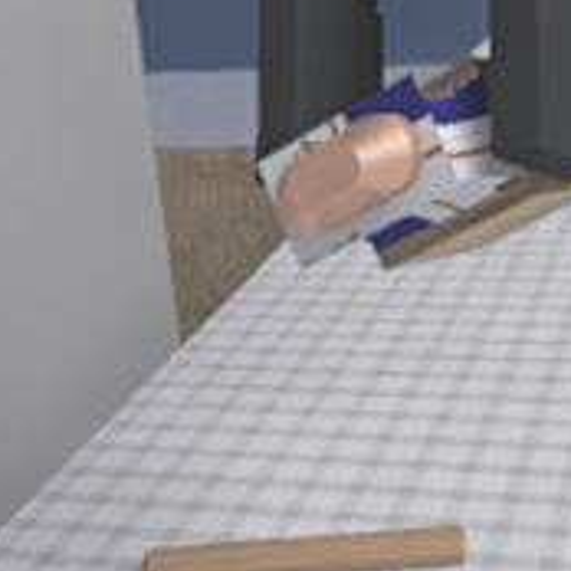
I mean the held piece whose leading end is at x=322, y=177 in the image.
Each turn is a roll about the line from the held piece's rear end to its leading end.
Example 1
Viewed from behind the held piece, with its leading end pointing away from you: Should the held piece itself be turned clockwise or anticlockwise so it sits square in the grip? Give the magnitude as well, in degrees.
19 degrees anticlockwise

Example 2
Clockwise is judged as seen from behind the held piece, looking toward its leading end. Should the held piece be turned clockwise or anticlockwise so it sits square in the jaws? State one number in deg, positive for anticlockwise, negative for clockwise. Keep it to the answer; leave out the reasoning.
19

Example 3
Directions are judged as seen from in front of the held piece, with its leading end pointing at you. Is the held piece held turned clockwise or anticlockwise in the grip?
Anticlockwise
